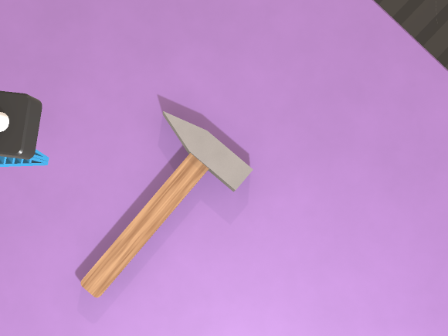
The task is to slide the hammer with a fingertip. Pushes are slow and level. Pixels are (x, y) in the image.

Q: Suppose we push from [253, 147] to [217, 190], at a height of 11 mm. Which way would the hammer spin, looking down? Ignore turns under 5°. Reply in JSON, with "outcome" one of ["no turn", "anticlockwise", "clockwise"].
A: {"outcome": "clockwise"}
